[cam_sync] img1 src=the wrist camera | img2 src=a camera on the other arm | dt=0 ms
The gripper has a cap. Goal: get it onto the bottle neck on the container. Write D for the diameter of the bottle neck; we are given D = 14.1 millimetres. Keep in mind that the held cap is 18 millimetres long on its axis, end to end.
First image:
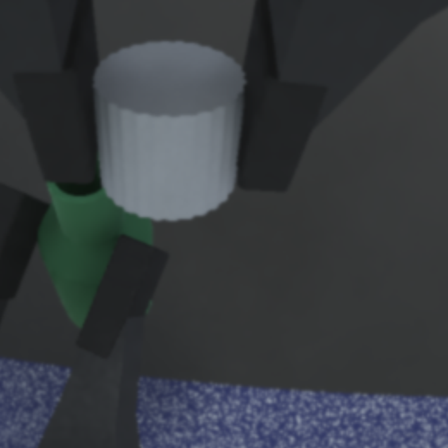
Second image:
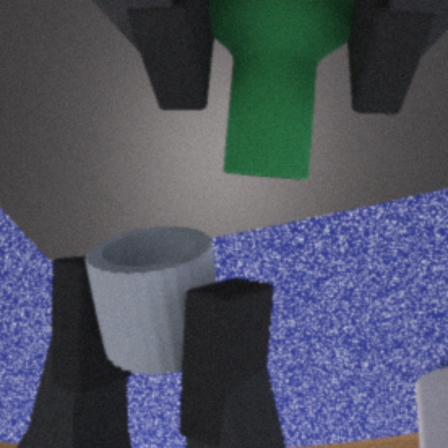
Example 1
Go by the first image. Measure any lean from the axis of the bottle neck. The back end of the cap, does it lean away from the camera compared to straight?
Yes
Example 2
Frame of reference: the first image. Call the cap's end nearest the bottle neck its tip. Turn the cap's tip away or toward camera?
away
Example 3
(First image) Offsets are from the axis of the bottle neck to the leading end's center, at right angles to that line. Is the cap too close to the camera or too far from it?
Too close
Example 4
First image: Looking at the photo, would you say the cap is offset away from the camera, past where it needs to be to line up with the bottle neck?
No
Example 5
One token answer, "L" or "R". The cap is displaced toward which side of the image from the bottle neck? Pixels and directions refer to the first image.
R
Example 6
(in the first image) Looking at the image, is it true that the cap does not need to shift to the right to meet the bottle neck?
Yes
